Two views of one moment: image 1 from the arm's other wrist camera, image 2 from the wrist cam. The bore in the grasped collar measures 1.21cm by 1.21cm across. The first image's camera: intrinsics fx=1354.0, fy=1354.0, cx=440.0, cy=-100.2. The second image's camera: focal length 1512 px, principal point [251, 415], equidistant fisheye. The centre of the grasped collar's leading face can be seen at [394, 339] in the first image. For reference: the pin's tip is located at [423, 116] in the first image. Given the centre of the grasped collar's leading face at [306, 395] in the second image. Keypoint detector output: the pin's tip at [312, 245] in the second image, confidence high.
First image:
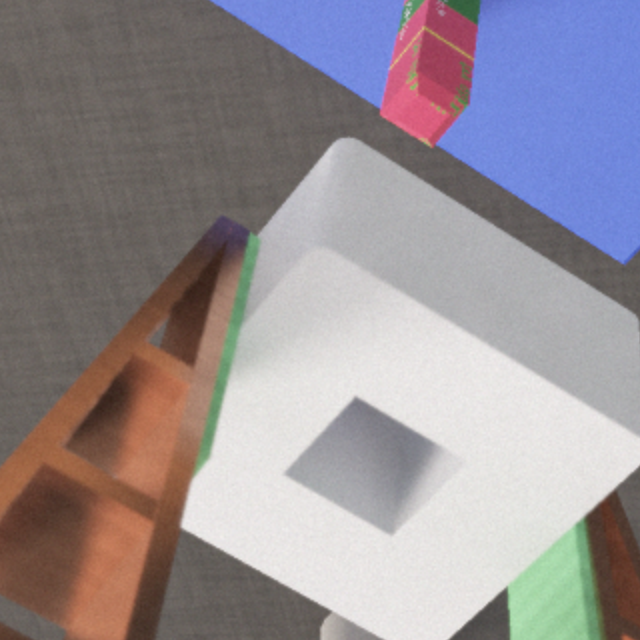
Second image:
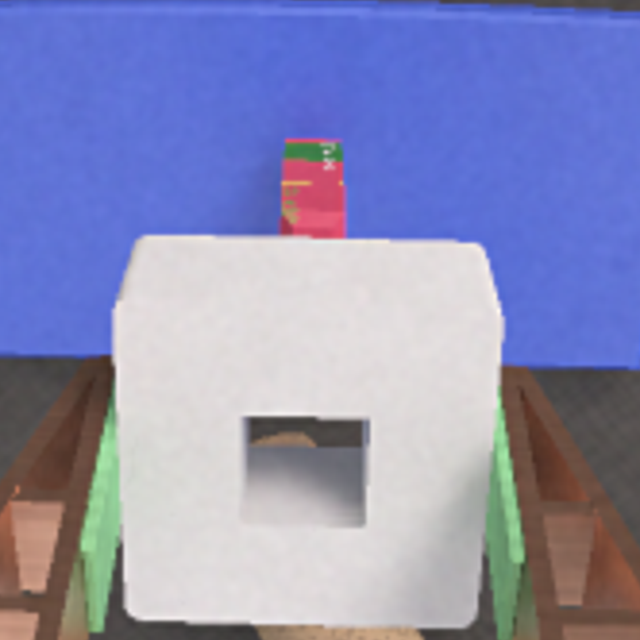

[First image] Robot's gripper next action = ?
It's lined up and straight, so guide it straight on.

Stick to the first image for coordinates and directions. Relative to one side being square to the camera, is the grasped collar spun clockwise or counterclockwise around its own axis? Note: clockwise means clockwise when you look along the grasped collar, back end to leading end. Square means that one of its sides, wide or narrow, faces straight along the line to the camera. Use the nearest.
clockwise
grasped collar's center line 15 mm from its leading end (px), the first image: [376, 456]
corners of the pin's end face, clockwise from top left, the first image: [418, 93], [450, 113], [427, 139], [396, 119]
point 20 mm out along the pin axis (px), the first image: [407, 212]
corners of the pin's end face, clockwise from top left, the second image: [293, 227], [331, 228], [331, 264], [292, 263]
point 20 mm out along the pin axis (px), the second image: [311, 308]
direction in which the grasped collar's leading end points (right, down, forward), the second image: [0.04, -0.46, 0.89]
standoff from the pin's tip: 41.2 mm
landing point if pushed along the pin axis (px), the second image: [308, 251]
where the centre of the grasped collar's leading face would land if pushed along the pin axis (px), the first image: [429, 114]

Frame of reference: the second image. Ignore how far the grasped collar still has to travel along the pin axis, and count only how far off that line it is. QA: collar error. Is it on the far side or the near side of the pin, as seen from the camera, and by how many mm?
Far side, 0.7 mm
